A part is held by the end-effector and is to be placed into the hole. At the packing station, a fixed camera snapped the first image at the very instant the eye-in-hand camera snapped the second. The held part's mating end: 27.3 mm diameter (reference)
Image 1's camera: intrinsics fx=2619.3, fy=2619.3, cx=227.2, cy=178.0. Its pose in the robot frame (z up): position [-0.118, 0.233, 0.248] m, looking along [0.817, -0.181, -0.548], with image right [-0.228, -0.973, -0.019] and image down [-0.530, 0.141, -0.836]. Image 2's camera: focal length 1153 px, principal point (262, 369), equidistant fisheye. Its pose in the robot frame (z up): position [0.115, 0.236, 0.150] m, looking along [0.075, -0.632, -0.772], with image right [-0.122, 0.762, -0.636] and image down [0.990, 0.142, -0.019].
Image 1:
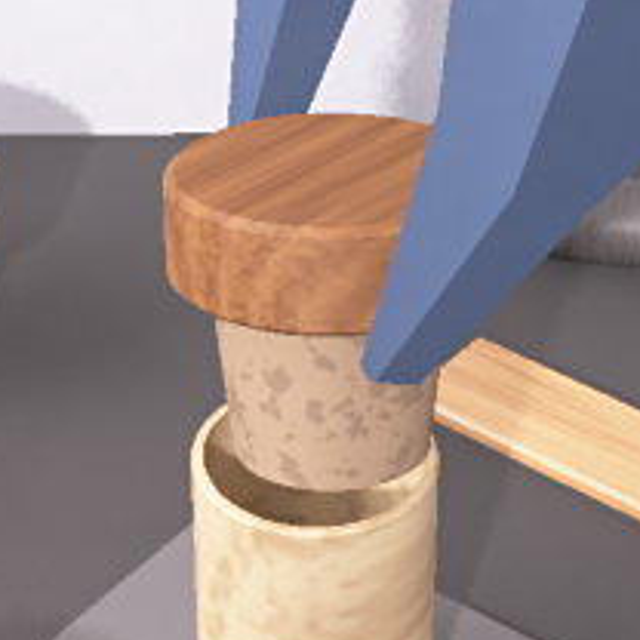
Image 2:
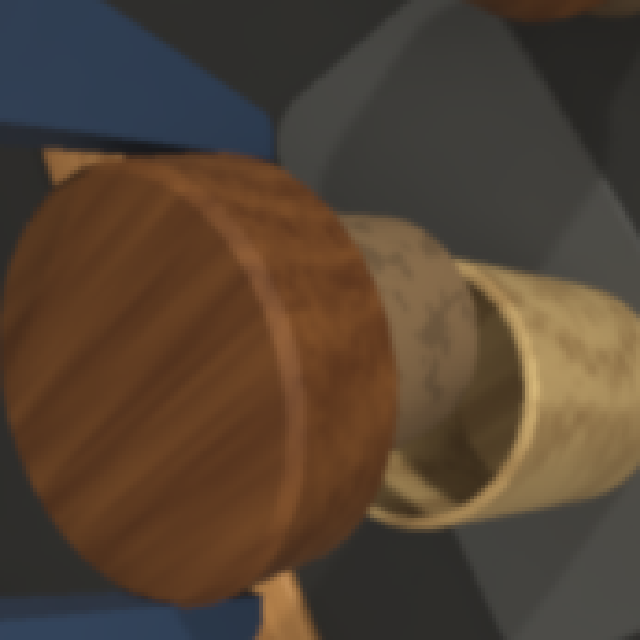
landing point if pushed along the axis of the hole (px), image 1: (331, 486)
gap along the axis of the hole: 7 mm
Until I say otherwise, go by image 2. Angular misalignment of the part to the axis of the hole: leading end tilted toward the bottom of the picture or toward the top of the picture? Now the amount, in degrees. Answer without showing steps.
up, 11.2°
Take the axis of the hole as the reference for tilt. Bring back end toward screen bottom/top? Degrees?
Toward screen top, 11.2°
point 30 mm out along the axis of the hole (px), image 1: (314, 253)
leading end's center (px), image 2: (383, 327)
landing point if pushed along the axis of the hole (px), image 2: (417, 330)
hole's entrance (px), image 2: (412, 391)
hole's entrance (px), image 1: (314, 453)
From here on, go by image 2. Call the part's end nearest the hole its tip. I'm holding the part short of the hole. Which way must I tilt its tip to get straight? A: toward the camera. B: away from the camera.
B
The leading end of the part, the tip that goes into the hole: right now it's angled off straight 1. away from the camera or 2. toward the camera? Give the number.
2
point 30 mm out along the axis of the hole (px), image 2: (232, 390)
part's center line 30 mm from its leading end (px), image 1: (330, 212)
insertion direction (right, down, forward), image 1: [0.02, 0.84, 0.55]
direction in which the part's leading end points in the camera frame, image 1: [0.02, 0.93, 0.37]
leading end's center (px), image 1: (331, 444)
